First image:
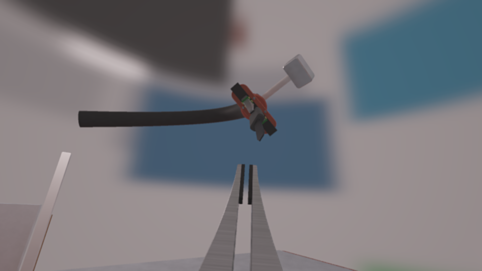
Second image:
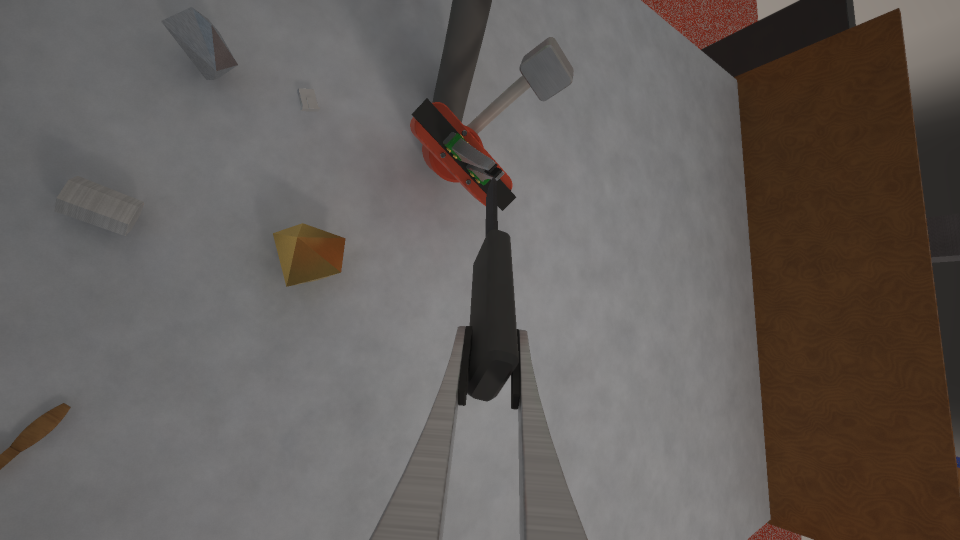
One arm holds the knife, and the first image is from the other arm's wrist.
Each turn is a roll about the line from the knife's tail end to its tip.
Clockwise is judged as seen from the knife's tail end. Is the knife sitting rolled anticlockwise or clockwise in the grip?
Clockwise
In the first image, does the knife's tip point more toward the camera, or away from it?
Toward
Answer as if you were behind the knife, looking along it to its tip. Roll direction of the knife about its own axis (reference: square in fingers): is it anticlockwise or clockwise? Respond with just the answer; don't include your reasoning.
Clockwise
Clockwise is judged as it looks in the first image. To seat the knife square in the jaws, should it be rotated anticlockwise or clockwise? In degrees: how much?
19° clockwise
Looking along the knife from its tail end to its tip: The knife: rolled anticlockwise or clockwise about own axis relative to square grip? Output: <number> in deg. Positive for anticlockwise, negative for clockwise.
-19
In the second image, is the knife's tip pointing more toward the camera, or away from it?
Away
